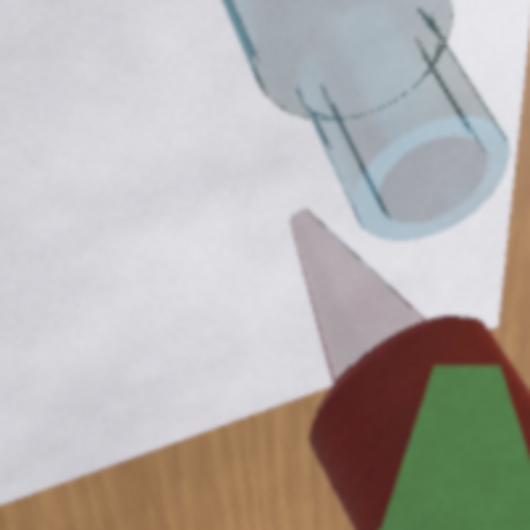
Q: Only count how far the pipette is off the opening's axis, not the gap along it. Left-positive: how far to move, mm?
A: -11.4 mm
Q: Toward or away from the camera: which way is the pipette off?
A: Toward the camera
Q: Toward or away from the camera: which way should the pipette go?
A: Away from the camera
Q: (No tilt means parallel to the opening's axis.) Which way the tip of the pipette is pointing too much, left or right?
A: It points too much to the left.
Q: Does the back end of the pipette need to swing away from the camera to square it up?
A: No
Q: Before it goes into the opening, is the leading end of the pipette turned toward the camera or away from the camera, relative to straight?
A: toward
